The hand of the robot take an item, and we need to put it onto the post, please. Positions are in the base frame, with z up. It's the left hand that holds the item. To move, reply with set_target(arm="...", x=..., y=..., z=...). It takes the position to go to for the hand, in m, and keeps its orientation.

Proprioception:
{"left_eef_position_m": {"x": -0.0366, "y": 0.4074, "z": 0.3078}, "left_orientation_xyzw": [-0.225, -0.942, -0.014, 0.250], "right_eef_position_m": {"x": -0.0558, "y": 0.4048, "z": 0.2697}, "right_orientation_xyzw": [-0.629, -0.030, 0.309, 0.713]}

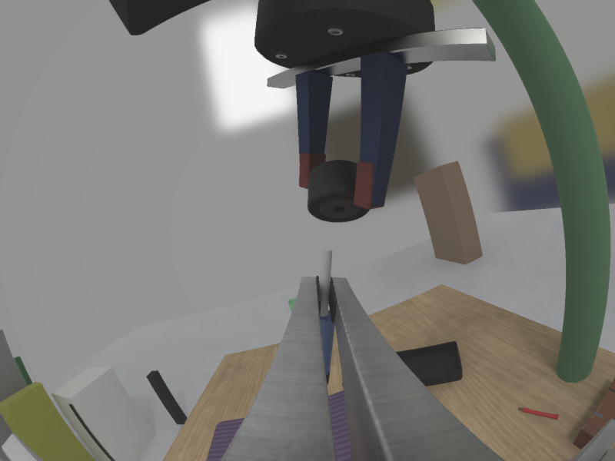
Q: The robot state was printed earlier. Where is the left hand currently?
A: {"x": -0.0366, "y": 0.4074, "z": 0.3078}
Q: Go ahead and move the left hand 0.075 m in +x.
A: set_target(arm="left", x=0.0384, y=0.4074, z=0.3078)
